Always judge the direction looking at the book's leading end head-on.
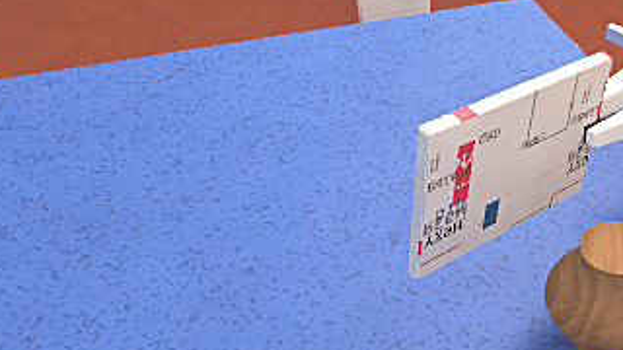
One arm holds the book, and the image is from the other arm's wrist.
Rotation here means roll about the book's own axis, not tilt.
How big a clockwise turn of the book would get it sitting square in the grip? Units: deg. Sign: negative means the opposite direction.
-7
